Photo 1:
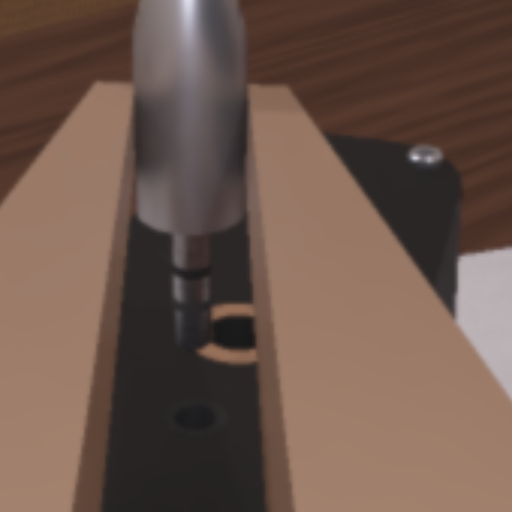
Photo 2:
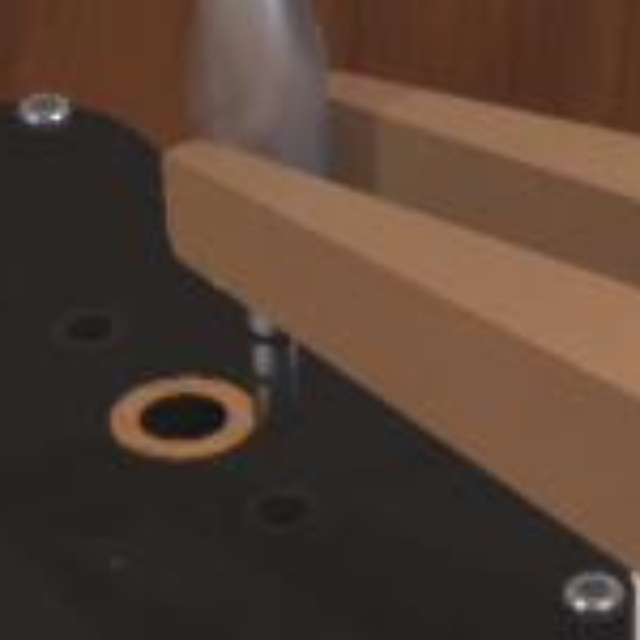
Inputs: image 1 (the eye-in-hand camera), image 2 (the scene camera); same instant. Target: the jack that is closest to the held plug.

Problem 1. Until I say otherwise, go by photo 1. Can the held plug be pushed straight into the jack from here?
Yes. It's lined up and straight, so slide it straight in.
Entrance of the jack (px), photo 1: x=195, y=417
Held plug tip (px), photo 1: x=193, y=343
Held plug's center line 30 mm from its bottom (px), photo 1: x=189, y=42
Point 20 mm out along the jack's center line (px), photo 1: x=193, y=227
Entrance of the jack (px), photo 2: x=283, y=511
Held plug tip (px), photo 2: x=277, y=422
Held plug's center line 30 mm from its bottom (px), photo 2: x=255, y=64
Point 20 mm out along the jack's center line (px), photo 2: x=270, y=282
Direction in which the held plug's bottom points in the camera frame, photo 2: [0.02, 0.78, 0.63]
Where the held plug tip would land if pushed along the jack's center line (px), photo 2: x=282, y=512
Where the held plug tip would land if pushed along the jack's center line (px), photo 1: x=193, y=417
